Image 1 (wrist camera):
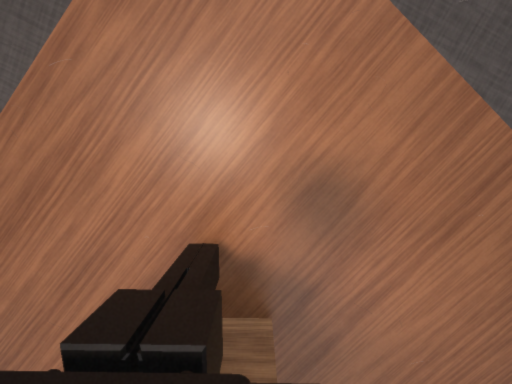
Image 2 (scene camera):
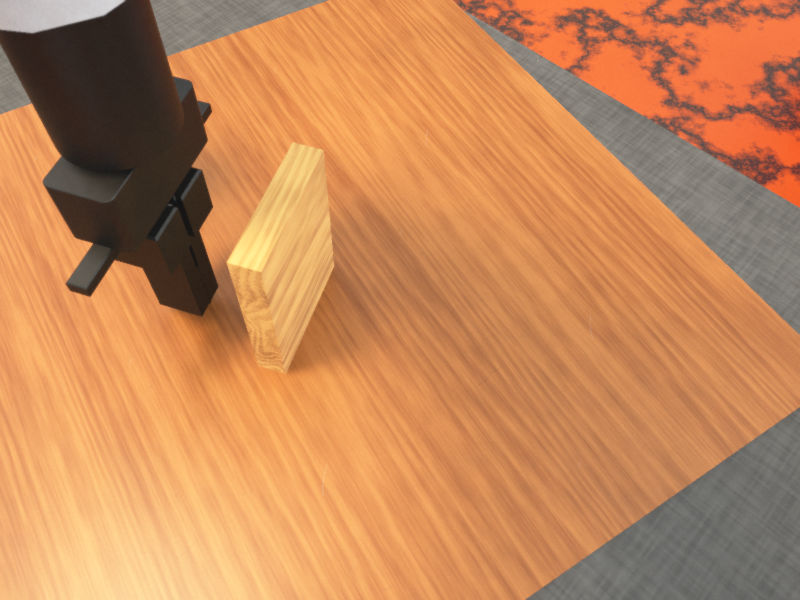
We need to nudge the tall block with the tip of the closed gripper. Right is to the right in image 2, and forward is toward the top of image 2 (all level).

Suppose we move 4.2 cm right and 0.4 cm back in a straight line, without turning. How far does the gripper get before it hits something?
About 3.4 cm
